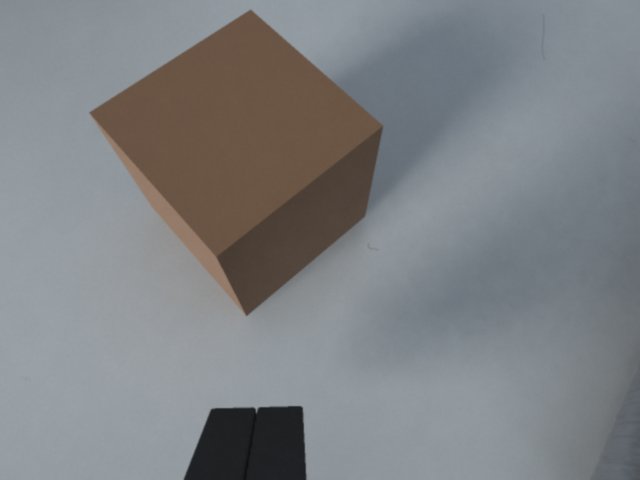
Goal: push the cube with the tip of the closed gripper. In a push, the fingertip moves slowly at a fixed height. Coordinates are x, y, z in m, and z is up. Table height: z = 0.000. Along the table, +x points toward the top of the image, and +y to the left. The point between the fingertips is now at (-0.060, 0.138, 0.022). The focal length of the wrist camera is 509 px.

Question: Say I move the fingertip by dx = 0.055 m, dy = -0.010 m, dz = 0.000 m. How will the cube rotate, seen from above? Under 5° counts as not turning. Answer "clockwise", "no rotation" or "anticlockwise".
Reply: anticlockwise

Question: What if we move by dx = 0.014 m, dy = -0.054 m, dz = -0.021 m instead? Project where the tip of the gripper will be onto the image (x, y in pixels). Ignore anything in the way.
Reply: (516, 375)

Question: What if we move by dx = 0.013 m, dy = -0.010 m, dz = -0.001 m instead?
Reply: (316, 365)

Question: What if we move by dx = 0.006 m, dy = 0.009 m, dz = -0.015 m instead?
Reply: (225, 408)
